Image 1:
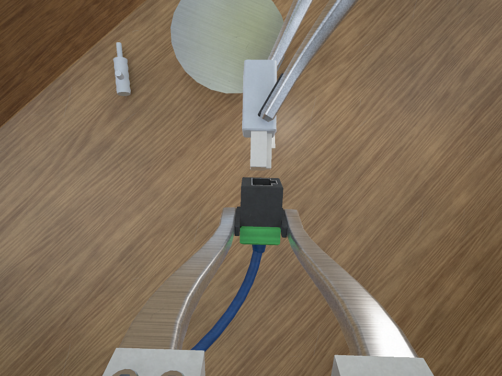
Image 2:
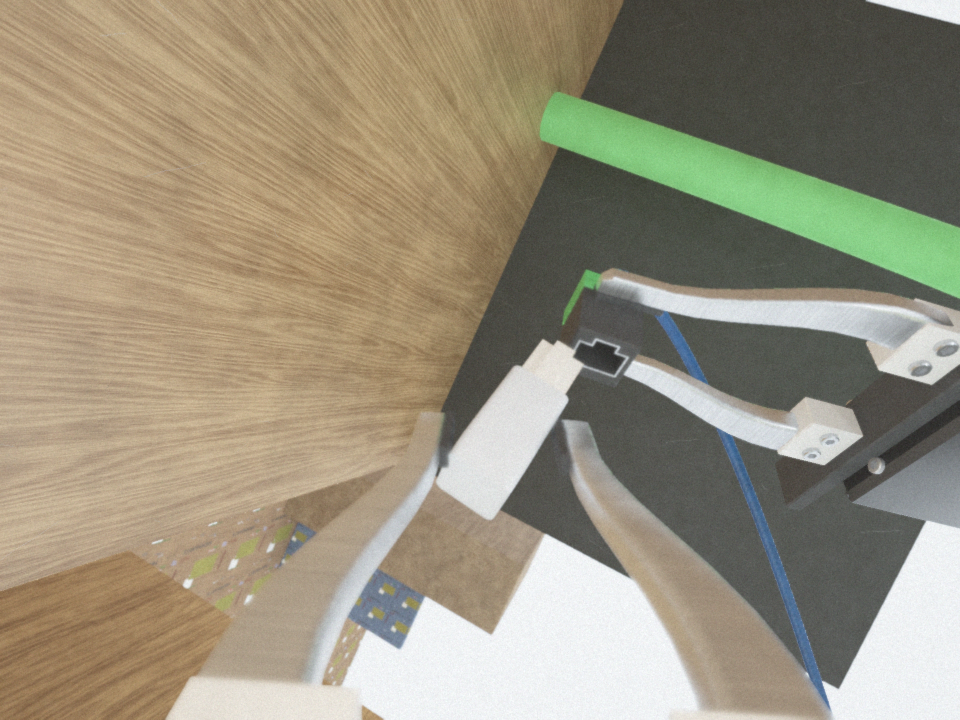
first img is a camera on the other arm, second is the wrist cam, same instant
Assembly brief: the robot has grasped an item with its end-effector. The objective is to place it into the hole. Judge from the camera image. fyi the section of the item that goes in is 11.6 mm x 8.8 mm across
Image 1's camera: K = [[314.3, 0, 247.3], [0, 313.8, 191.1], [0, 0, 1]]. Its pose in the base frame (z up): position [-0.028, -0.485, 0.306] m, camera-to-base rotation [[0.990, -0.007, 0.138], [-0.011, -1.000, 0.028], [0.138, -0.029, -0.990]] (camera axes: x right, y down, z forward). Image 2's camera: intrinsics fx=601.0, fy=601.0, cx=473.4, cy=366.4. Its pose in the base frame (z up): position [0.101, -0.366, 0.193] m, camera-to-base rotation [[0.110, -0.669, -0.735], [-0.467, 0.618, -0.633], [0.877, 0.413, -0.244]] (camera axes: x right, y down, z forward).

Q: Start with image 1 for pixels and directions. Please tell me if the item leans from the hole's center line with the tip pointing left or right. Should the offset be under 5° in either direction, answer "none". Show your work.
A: Tip at [258, 168]
30 mm back along its center line: [259, 100]
If it were straight, that would be at [260, 95]
The difference has a component of 1.4 px left
At about 2.4 px/mm, that's 1.4 / 2.4 = 0.6 mm
Its back end leans asin(0.6 / 30) = 1° that way, so its tip points right
=> none

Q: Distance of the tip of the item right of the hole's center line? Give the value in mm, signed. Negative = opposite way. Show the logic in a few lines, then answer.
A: Tip at [258, 168], hole at [261, 181]
Gap along the axis ≈ 3.4 mm
Pushed straight in, it lands at [257, 176]
Its miss has a component of 3.9 px left
Scale that way ≈ 2.42 px/mm
Offset = 3.9 / 2.42 = 1.6 mm
=> -1.6

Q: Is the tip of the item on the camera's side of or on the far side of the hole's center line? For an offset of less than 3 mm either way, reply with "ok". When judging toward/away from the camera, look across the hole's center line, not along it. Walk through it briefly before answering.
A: Image 1: tip at [258, 168], hole at [261, 181]
Image 2: tip at [558, 359], hole at [597, 359]
Let g be the gap along the axis, d the offset away from image 1's camera, and s the offset to the right in image 1
s ≈ -1.6 mm
In image 1 it looks 5.4 mm out along the axis: 0.98 g + 0.22 d = 5.4
In image 2 it looks -9.4 mm across the axis (right is positive): -0.93 d + 0.37 s = -9.4
Solving: g = 3.4 mm, d = 9.5 mm
=> Far side

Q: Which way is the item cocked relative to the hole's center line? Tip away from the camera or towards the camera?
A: Towards
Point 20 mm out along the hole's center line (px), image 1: [263, 130]
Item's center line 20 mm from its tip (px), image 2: [523, 410]
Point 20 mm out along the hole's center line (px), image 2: [592, 420]
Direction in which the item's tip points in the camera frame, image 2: [0.49, -0.58, 0.65]
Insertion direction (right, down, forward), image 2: [0.20, -0.71, 0.68]
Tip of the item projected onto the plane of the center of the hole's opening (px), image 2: [560, 350]
